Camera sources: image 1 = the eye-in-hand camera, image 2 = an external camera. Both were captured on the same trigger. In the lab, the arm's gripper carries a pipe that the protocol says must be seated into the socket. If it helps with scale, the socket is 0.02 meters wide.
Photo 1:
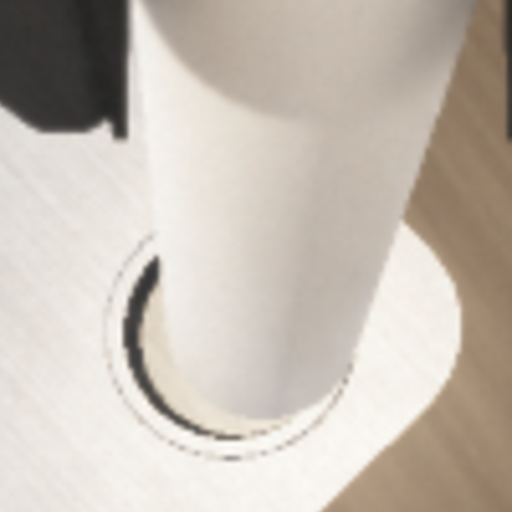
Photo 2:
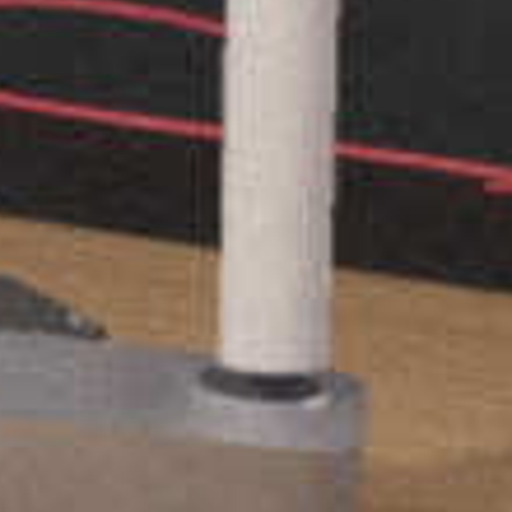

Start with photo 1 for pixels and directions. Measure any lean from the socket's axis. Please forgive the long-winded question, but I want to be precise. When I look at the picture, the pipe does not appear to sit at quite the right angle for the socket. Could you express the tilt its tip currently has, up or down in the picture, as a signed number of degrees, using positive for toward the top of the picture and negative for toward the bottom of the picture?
-9°
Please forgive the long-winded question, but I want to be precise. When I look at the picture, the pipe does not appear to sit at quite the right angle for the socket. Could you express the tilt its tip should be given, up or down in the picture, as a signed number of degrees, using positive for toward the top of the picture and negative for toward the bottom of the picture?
+9°
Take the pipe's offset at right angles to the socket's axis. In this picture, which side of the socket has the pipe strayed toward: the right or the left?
It has strayed toward the right.
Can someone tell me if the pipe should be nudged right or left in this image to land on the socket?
It should be nudged left.
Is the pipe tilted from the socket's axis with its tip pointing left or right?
Left
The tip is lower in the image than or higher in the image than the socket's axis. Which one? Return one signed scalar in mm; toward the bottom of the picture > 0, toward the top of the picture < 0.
-0.6
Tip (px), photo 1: (263, 324)
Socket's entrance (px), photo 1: (230, 331)
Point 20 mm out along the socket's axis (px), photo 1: (221, 326)
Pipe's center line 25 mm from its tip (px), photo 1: (270, 269)
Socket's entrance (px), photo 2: (260, 383)
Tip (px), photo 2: (273, 363)
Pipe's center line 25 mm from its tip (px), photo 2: (277, 214)
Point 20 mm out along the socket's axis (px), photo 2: (271, 268)
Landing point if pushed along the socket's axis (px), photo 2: (271, 379)
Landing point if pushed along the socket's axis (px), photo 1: (264, 325)
